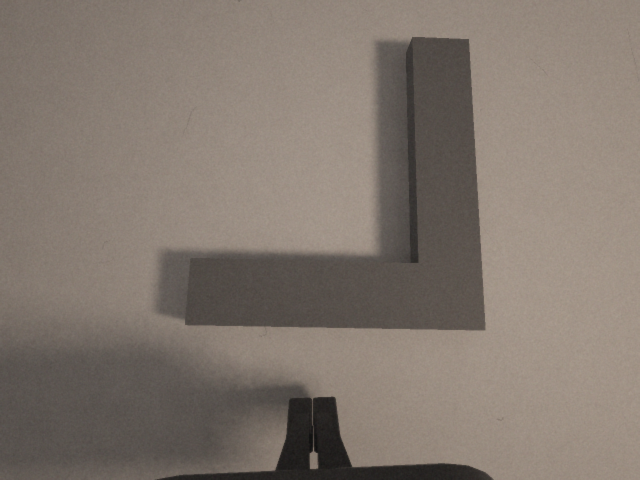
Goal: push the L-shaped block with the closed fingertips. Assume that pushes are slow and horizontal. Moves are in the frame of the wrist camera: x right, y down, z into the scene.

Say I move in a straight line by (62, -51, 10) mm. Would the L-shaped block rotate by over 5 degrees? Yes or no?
Yes
